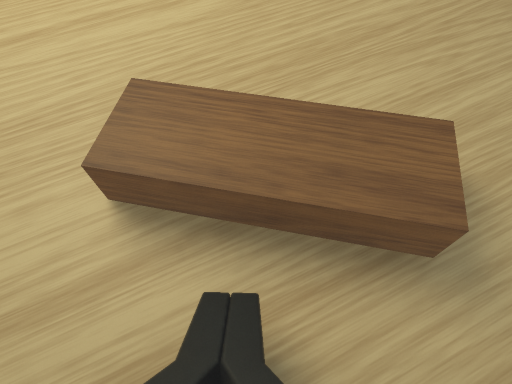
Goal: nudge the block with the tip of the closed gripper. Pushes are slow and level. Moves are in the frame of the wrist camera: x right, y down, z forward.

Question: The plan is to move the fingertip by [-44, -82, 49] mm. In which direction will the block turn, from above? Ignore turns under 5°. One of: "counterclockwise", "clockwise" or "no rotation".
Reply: clockwise
